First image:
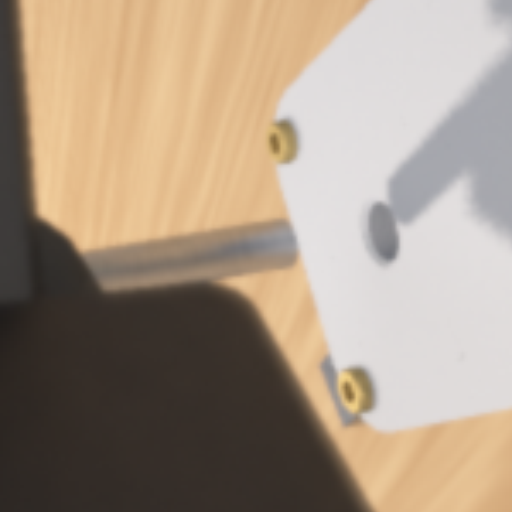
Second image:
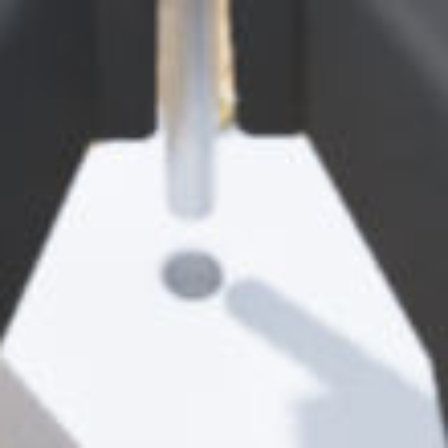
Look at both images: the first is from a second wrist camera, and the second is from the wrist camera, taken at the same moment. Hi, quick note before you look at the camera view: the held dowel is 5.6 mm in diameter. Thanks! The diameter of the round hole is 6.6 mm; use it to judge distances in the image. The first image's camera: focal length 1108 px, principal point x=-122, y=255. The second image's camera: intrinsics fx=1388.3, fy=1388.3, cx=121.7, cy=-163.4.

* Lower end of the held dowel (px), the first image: x=286, y=242
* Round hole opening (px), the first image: x=379, y=232
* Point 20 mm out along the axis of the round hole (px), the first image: x=203, y=265
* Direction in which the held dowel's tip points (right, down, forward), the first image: [0.98, -0.16, 0.07]
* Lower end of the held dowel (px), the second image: x=191, y=199
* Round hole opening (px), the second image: x=193, y=271
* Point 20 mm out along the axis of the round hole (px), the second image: x=187, y=143
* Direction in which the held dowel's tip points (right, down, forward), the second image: [0.04, 0.81, 0.58]
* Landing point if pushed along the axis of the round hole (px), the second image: x=194, y=260
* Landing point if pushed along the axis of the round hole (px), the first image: x=372, y=226
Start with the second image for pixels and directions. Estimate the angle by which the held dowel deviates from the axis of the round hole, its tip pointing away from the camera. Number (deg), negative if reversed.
0.0
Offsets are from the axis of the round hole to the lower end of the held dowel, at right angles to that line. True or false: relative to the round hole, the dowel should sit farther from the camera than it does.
False
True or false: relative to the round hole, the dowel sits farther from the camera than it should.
True
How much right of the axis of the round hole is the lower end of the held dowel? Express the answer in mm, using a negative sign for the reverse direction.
0.1
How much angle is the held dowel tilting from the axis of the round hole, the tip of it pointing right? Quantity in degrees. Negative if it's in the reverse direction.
-1.4
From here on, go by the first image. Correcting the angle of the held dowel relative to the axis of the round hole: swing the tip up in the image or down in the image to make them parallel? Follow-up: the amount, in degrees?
Up, 1.2 degrees
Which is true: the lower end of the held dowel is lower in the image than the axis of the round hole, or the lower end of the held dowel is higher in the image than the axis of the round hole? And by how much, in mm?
Higher, 0.8 mm
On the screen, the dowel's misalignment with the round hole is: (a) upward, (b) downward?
(a) upward
